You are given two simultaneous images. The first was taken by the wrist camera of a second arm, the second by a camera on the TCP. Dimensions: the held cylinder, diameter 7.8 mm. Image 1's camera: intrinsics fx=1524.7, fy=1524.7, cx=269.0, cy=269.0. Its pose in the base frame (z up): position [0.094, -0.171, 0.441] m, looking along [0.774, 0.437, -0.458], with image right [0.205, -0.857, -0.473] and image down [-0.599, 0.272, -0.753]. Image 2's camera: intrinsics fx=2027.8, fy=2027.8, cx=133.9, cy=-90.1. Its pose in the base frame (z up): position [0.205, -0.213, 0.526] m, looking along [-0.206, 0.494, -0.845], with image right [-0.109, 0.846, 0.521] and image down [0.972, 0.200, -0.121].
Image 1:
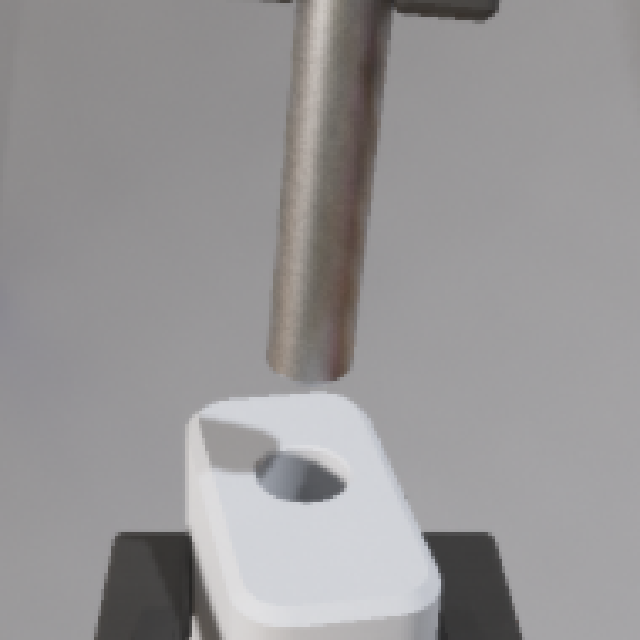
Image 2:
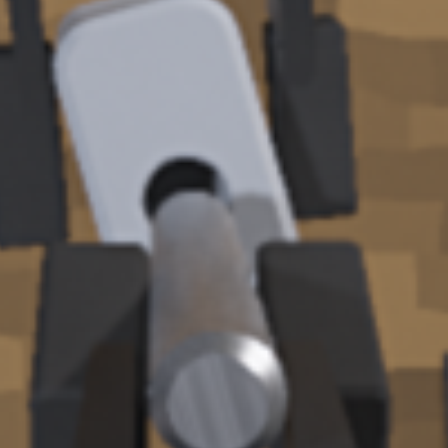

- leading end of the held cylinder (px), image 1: (308, 369)
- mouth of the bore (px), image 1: (302, 472)
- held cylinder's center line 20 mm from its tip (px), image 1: (328, 166)
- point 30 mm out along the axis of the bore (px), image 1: (316, 174)
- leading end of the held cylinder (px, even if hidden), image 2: (193, 233)
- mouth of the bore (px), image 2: (186, 201)
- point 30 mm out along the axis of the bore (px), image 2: (208, 243)
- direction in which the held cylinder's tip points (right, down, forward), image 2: [0.01, 0.03, 1.00]
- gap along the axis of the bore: 10.0 mm
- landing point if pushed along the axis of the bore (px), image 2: (186, 219)
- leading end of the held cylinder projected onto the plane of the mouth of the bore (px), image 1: (304, 461)

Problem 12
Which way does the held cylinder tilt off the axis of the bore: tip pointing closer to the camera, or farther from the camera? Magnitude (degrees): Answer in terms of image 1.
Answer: 0.0°

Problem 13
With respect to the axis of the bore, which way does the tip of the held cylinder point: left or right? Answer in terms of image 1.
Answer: left

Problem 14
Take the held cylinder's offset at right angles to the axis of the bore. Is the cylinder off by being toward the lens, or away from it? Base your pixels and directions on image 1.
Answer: Away from the lens, 1.8 mm.
